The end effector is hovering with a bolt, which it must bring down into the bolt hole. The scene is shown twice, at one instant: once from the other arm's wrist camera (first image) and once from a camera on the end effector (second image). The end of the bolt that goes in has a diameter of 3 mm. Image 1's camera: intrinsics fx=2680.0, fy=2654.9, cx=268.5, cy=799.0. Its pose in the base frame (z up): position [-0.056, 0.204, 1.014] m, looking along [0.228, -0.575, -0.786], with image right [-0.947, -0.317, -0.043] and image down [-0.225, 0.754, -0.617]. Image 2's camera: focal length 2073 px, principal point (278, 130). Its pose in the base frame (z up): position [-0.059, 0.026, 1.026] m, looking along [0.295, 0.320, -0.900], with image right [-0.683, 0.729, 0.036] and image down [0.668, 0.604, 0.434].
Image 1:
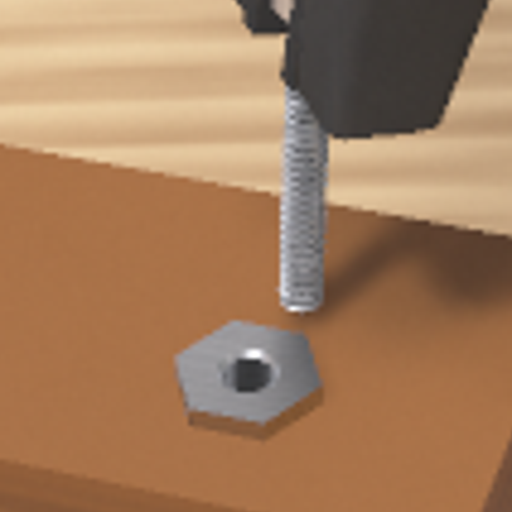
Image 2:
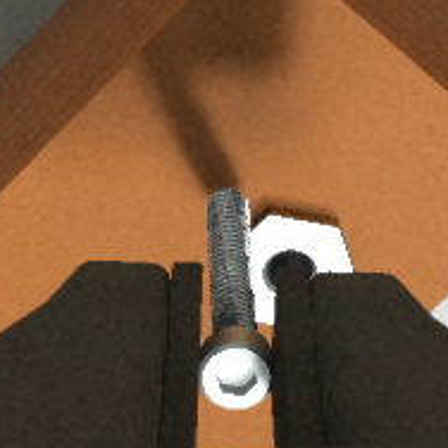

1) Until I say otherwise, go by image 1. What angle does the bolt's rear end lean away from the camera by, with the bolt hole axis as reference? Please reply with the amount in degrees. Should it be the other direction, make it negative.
+1
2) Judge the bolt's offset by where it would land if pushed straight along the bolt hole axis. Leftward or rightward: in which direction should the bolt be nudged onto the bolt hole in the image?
Leftward
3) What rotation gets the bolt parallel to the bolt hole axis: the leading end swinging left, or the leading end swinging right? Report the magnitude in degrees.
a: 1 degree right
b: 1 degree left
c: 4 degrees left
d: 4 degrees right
d
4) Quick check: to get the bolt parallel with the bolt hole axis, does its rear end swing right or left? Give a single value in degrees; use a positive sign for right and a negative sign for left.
-4
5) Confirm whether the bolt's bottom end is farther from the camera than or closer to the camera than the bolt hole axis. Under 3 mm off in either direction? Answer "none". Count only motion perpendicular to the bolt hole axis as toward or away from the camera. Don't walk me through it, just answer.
farther
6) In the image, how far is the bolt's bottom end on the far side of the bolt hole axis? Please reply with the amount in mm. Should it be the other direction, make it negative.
+6.5
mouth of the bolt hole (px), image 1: (248, 370)
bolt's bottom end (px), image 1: (300, 299)
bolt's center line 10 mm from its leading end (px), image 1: (304, 179)
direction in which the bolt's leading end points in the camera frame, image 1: [-0.02, 0.63, 0.78]
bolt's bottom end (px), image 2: (227, 205)
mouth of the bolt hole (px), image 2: (290, 273)
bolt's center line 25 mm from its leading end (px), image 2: (236, 373)
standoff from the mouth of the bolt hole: 0.2 mm
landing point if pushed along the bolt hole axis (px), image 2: (227, 203)
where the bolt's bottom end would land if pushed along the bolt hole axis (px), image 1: (300, 302)
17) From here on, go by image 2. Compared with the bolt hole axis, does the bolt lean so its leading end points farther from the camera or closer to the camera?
farther
